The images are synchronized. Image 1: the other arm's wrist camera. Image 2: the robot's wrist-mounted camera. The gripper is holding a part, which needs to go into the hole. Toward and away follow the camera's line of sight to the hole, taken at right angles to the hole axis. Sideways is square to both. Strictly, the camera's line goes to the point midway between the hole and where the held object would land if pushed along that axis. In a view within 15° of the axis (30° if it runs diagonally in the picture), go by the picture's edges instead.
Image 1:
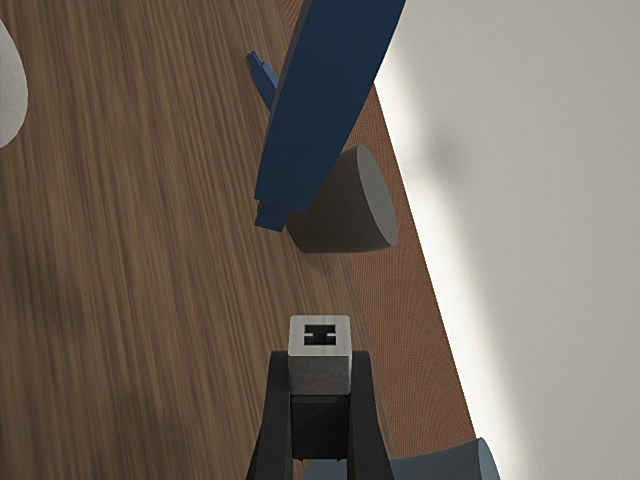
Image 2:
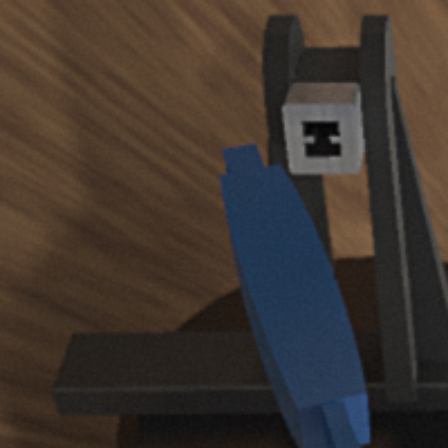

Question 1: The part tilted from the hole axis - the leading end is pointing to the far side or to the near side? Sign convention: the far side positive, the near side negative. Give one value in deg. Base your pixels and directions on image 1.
18
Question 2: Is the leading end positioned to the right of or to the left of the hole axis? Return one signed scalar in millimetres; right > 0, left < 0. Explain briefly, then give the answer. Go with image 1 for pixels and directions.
Leading end at (269, 219), hole at (319, 334)
Gap along the axis ≈ 17.0 mm
Pushed straight in, it lands at (274, 316)
Its miss has a component of 44.9 px left
Scale that way ≈ 6.62 px/mm
Offset = 44.9 / 6.62 = 6.8 mm
=> -6.8
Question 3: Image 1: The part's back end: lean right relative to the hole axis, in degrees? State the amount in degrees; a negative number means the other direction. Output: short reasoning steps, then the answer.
Leading end at (269, 219)
20 mm back along its center line: (313, 102)
If it were straight, that would be at (261, 72)
The difference has a component of 51.9 px right
At about 8.62 px/mm, that's 51.9 / 8.62 = 6.0 mm
Its back end leans asin(6.0 / 20) = 17° that way, so its leading end points left
=> 17
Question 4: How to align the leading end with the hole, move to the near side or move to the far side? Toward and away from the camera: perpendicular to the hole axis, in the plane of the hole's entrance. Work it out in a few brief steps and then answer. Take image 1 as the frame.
Image 1: leading end at (269, 219), hole at (319, 334)
Image 2: leading end at (241, 159), hole at (322, 139)
Let g be the gap along the axis, d the offset away from image 1's camera, and s the offset to the right in image 1
s ≈ -6.8 mm
In image 1 it looks 15.7 mm out along the axis: 0.76 g + 0.65 d + 0.04 s = 15.7
In image 2 it looks 4.8 mm out along the axis: 0.38 g - 0.85 d - 0.36 s = 4.8
Solving: g = 16.9 mm, d = 4.8 mm
=> near side
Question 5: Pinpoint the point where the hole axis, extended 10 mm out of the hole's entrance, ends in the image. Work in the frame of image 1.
(319, 279)
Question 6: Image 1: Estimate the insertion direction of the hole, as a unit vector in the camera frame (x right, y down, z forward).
[0.00, 0.86, 0.51]
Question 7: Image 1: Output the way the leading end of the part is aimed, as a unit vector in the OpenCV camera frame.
[-0.32, 0.63, 0.71]
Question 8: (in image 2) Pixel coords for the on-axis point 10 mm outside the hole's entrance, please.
(313, 171)
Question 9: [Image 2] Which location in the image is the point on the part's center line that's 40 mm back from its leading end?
(332, 420)
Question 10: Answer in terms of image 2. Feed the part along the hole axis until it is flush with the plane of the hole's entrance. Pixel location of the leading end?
(261, 105)
